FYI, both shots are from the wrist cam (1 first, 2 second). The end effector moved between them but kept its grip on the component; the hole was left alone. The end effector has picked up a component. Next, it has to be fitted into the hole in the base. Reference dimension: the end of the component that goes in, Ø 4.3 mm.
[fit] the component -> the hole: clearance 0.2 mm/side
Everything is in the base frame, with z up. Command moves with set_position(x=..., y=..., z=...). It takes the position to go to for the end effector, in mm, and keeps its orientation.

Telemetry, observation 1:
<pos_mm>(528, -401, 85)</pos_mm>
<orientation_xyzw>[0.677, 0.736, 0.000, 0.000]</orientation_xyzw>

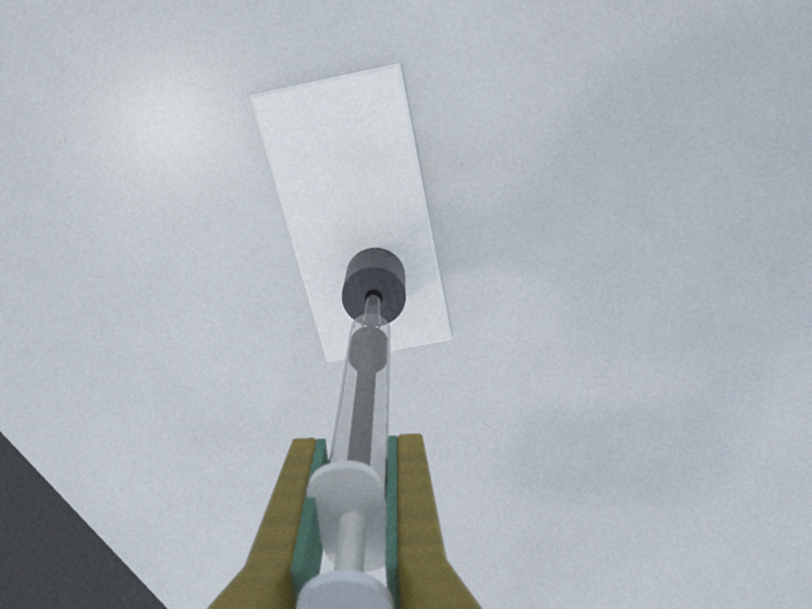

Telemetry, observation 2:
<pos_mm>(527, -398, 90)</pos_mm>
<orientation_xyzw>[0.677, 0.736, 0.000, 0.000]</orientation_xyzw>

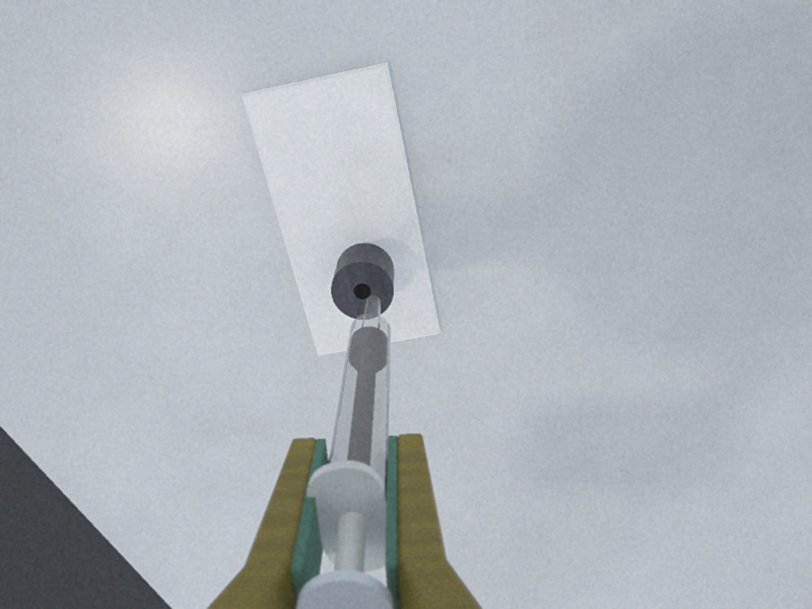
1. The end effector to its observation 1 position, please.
set_position(x=528, y=-401, z=85)
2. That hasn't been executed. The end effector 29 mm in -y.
set_position(x=527, y=-427, z=90)
